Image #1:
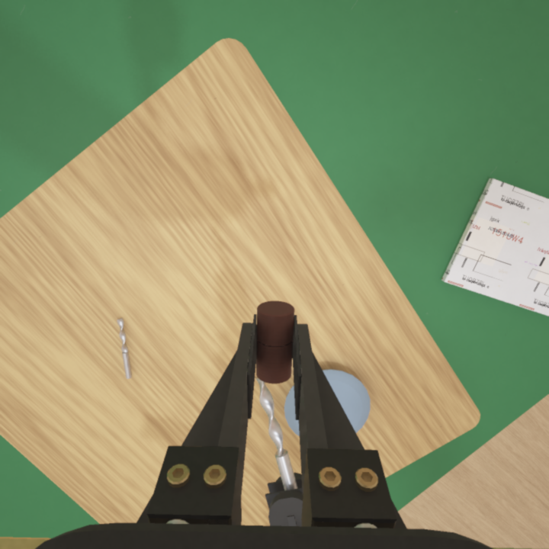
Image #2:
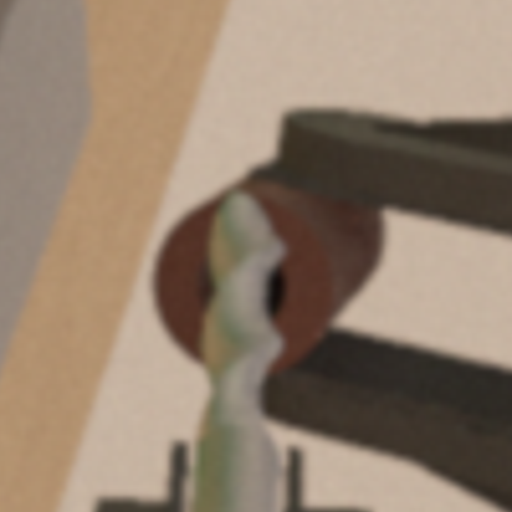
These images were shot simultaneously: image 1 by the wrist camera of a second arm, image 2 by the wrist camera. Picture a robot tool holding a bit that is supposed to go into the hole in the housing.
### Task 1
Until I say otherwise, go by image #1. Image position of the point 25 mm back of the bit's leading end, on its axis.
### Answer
(275, 431)
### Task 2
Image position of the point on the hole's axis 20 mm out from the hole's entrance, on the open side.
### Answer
(272, 412)
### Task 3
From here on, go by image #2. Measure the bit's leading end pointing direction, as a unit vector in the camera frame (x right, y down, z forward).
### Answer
[0.00, -0.43, 0.90]
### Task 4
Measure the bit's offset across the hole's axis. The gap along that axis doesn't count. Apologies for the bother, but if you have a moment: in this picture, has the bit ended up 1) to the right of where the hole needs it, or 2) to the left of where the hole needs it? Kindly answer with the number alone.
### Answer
1
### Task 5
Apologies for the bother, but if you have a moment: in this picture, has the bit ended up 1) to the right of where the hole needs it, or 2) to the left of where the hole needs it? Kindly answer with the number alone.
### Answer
1
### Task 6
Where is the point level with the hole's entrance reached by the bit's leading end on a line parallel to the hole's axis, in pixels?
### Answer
(254, 217)
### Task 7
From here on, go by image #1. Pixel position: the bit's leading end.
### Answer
(260, 377)
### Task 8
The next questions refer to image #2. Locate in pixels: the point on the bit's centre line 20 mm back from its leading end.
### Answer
(242, 346)
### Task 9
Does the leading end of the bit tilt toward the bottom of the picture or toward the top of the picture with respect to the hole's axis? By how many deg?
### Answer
Up, 19°
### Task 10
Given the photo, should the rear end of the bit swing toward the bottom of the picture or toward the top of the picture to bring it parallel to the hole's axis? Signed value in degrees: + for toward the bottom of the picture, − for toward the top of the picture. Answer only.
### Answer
-19
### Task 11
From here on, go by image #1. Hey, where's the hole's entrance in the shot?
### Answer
(273, 373)
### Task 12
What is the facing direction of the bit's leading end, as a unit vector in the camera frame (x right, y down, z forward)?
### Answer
[-0.26, -0.96, -0.09]
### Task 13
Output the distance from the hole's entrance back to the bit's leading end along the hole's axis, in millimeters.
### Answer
2.1 mm
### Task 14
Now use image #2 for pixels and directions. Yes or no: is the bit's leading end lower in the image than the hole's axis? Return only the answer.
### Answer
No
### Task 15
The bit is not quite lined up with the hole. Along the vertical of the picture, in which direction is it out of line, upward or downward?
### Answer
Upward
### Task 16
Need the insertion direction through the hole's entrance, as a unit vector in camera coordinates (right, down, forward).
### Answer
[0.18, -0.12, 0.98]
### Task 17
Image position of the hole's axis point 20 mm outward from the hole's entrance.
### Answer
(186, 333)
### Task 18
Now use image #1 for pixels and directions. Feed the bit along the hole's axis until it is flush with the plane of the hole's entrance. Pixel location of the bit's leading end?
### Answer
(260, 373)
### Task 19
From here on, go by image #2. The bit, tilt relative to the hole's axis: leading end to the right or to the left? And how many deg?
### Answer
Left, 9°
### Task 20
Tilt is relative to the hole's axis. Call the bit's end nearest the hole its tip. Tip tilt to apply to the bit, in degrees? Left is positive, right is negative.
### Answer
-9°
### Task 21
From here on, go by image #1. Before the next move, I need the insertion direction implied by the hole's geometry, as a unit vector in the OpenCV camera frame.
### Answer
[0.03, -0.95, -0.32]
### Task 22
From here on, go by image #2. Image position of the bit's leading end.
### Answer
(249, 220)
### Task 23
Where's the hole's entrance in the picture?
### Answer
(241, 286)
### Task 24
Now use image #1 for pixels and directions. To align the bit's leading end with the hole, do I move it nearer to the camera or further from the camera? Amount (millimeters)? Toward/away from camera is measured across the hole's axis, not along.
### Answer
0.0 mm
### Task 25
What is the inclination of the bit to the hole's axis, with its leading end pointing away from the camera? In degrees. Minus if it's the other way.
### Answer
13
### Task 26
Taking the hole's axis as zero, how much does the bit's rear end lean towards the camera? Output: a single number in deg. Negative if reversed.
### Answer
13
